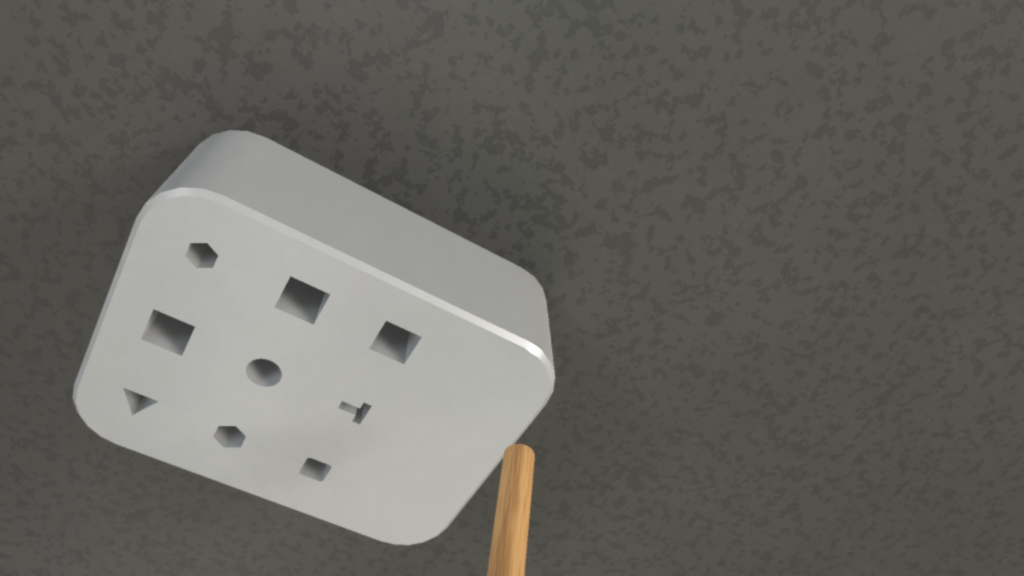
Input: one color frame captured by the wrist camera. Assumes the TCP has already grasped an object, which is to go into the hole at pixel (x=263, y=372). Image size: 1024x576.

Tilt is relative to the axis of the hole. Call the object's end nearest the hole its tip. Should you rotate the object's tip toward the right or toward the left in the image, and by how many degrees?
Toward the left, 6°

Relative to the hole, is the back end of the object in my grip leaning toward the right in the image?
No

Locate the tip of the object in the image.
[519, 453]

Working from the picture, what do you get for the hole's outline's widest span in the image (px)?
37 px

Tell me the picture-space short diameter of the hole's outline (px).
27 px

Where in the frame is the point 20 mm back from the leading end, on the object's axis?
[508, 548]

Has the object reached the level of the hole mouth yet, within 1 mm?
No

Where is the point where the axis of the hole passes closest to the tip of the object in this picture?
[238, 434]

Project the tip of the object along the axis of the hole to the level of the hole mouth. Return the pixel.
[516, 392]
